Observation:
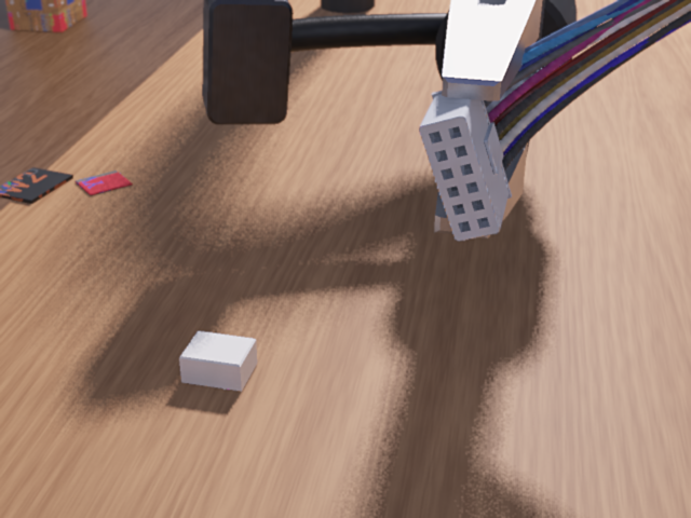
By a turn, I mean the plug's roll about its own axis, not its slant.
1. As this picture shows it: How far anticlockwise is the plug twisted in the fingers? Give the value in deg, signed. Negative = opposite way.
20

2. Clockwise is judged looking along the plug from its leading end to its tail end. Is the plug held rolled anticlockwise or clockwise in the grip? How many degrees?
Anticlockwise, 20 deg

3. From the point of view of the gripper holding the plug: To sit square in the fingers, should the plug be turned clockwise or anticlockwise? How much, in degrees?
Anticlockwise, 20 deg
